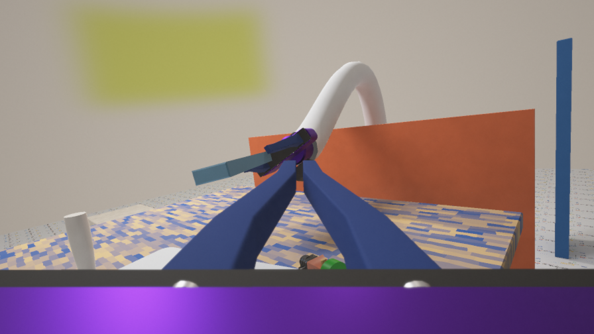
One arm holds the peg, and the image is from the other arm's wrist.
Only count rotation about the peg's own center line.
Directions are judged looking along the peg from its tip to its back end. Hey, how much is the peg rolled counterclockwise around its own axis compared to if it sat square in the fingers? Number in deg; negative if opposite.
-22

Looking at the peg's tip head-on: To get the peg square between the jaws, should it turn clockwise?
No

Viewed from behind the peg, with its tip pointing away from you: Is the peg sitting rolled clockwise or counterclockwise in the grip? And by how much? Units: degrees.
22 degrees counterclockwise

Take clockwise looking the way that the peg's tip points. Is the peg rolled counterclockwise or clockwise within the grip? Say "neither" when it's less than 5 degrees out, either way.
Counterclockwise

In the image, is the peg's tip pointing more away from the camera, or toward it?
Toward
